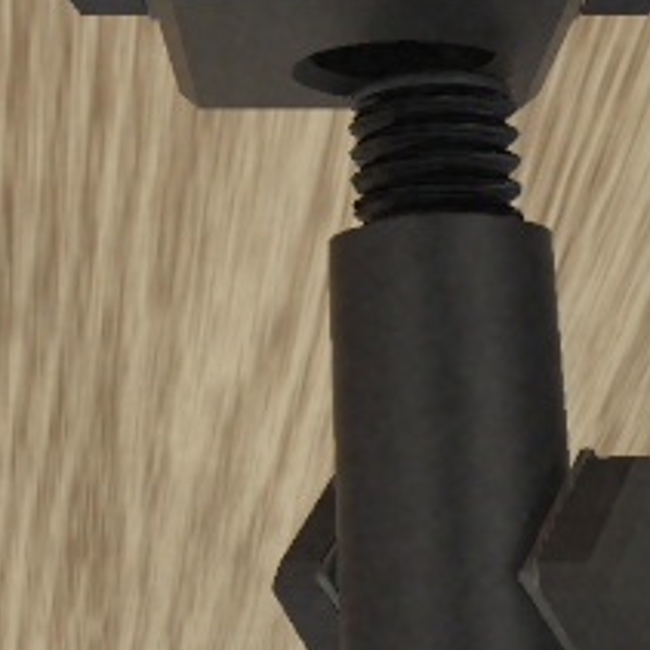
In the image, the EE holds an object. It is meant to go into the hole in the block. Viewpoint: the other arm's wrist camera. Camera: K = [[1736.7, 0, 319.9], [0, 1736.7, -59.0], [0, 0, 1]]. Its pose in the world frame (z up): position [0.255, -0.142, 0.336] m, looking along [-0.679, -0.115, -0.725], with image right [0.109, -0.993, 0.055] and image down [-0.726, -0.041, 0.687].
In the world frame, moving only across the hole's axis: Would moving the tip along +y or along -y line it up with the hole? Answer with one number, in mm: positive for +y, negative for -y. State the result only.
2.8
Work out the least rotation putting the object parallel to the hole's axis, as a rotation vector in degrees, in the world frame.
[-1, -2, -1]
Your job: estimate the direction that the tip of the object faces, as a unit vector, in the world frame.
[0.43, 0.03, -0.90]
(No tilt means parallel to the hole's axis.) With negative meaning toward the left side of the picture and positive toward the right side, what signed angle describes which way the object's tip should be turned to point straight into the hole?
+1.8°
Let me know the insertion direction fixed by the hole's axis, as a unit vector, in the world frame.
[0.45, 0.00, -0.89]
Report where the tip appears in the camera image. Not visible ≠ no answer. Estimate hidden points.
(431, 91)
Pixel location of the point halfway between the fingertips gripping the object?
(450, 511)
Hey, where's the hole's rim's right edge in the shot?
(496, 70)
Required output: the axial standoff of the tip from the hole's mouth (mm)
1.7 mm
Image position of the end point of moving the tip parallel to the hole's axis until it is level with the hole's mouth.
(431, 74)
